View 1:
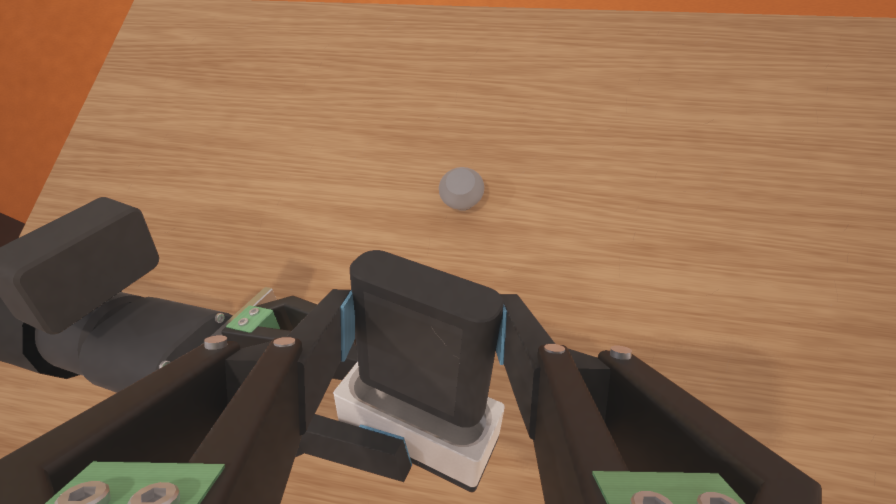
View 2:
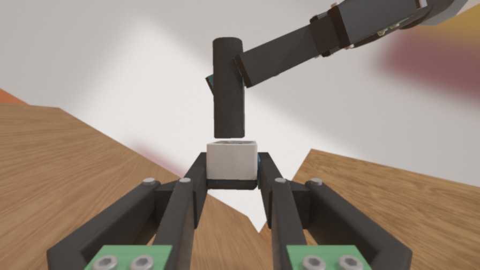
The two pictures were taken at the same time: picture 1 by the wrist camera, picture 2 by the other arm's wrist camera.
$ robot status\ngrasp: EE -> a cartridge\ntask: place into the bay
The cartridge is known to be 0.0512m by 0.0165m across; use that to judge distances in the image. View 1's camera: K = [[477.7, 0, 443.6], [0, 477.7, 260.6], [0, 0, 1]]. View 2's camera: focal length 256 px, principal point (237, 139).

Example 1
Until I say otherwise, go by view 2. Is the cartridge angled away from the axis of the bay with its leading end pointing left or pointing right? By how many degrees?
Right, 1 degree
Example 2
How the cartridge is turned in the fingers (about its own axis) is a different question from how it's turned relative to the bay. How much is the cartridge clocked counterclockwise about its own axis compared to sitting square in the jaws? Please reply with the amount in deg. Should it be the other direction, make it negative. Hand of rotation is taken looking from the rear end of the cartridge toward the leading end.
-26
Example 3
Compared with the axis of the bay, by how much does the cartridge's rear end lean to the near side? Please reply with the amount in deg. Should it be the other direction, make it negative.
0
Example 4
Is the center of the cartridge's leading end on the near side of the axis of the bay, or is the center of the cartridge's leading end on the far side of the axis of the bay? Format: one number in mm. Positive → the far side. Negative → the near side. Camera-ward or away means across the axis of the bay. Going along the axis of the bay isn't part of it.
0
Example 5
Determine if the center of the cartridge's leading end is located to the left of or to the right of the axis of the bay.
Left
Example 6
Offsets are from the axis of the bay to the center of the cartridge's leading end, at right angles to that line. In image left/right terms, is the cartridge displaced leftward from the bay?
Yes
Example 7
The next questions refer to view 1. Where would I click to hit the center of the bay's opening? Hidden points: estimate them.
(418, 398)
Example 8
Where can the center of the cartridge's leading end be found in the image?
(420, 389)
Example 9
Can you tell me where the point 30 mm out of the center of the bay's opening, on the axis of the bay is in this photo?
(419, 346)
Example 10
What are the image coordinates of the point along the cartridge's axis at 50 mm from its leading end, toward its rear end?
(424, 290)
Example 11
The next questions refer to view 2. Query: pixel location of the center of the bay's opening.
(235, 141)
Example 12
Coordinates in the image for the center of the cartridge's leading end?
(231, 137)
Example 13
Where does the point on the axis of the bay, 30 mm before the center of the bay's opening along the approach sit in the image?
(235, 94)
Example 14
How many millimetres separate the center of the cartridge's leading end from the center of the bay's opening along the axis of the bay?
3 mm
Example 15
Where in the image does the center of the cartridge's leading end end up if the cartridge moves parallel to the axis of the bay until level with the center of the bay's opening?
(231, 141)
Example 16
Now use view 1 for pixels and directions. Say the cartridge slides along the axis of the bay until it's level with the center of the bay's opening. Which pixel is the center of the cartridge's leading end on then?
(420, 393)
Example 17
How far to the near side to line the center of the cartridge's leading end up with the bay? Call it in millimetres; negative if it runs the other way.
2
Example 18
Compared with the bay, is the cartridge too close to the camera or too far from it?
Too far
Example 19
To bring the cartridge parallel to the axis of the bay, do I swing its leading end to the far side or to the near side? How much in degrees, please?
Far side, 1 degree
